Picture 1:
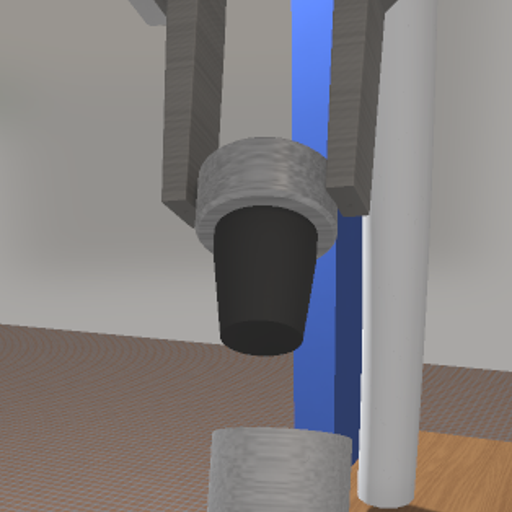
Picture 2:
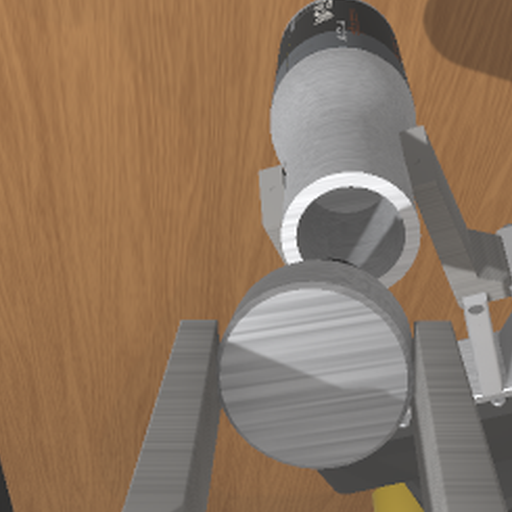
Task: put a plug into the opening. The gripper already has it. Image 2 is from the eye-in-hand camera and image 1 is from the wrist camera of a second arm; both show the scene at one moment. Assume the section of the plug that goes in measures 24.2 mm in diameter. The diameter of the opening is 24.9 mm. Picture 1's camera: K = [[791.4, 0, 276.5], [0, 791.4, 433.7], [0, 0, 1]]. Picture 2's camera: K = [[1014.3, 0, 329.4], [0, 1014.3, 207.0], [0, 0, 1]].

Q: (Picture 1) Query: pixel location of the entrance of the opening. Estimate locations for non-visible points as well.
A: (282, 436)
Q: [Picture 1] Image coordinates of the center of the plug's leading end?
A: (261, 339)
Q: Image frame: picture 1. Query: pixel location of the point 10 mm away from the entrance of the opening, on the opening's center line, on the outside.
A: (284, 393)
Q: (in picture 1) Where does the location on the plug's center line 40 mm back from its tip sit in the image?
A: (268, 189)
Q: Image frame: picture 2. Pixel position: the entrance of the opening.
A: (350, 236)
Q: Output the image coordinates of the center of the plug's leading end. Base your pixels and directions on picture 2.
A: (331, 301)
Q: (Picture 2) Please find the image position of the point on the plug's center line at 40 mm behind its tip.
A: (314, 374)
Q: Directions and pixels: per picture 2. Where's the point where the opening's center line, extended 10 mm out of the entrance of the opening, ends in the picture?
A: (352, 256)
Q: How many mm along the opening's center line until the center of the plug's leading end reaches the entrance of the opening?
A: 21.6 mm
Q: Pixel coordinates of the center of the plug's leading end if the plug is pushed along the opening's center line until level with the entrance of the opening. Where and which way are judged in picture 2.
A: (330, 255)
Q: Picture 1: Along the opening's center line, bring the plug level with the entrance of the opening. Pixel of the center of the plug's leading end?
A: (255, 433)
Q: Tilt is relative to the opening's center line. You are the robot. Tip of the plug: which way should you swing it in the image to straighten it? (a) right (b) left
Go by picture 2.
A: b
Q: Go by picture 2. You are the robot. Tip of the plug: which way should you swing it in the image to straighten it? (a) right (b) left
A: b
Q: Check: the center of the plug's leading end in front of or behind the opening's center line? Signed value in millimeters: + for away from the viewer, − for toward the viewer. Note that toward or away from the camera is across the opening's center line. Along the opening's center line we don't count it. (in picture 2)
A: 4.5
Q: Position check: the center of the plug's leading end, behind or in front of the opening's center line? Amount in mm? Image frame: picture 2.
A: Behind, 4.5 mm
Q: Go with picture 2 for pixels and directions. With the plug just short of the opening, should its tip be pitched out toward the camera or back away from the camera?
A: Out toward the camera
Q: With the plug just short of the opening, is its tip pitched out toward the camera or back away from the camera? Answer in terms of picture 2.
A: Back away from the camera
